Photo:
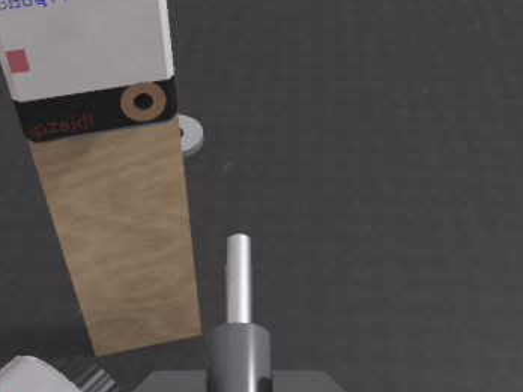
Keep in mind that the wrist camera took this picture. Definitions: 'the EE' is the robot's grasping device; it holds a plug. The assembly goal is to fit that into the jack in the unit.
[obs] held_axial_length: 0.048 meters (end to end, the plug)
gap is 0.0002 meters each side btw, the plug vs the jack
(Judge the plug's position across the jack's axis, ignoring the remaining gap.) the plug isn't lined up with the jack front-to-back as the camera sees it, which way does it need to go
back, away from the camera
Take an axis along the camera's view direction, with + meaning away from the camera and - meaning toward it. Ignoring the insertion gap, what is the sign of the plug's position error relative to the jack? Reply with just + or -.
-
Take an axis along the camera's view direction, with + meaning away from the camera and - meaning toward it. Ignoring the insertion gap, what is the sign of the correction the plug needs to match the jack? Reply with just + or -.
+
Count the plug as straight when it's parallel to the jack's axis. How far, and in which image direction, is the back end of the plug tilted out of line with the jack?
15° to the left
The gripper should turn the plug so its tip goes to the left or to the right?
So the tip goes to the left.
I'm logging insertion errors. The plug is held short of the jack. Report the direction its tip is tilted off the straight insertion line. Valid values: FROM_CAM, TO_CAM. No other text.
TO_CAM
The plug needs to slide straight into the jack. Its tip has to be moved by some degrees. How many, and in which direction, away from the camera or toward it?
8 degrees, away from the camera.
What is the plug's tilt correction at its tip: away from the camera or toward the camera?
The tip needs 8° away from the camera.
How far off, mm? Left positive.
-9.7 mm
